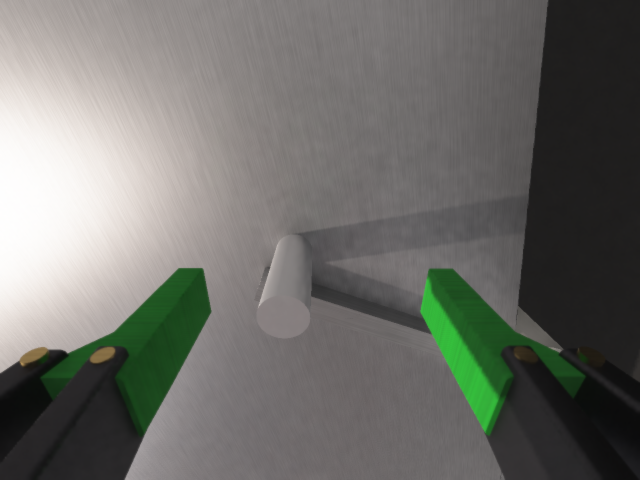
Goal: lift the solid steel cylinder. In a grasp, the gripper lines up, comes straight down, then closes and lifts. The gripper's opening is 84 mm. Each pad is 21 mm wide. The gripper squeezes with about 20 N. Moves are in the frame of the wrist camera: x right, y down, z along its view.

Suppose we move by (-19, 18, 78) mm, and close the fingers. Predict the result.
It's held firmly, and lifts cleanly.
